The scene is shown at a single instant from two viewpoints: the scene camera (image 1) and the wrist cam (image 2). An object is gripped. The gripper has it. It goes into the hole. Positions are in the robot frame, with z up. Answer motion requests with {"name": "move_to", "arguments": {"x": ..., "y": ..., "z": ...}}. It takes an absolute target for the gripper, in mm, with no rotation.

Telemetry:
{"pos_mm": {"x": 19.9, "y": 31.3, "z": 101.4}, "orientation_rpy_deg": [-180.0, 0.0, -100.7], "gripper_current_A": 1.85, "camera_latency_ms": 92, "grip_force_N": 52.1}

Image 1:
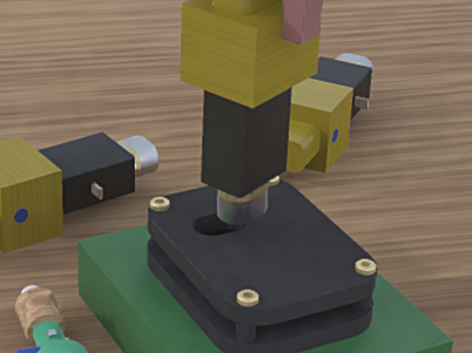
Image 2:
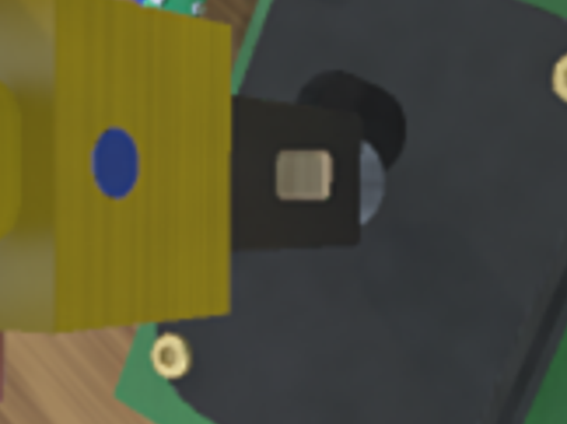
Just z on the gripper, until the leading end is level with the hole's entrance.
{"name": "move_to", "arguments": {"x": 19.9, "y": 31.3, "z": 95.0}}
